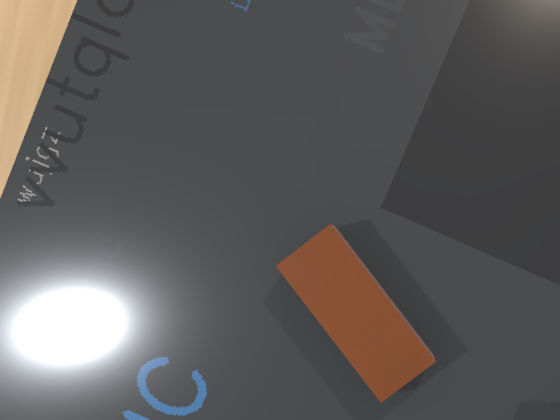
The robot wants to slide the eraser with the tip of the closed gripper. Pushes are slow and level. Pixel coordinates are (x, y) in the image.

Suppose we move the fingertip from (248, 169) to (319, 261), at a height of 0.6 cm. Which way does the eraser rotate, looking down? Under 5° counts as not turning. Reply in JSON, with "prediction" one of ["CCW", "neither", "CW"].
{"prediction": "neither"}
